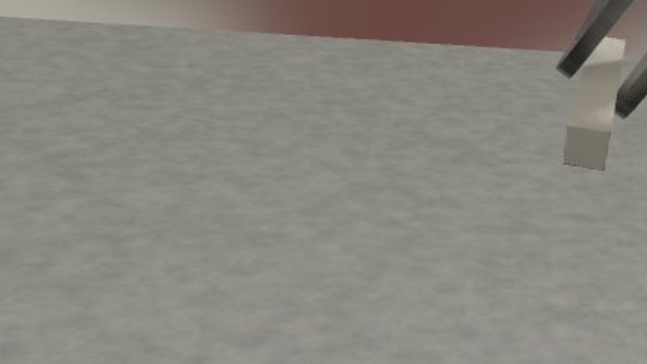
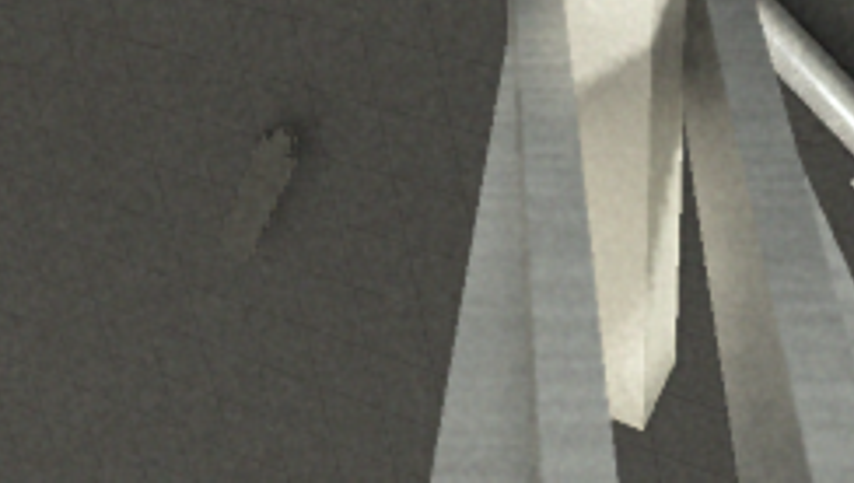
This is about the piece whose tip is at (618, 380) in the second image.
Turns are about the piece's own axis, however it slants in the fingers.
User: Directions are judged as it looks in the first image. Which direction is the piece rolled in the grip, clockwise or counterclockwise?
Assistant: Counterclockwise
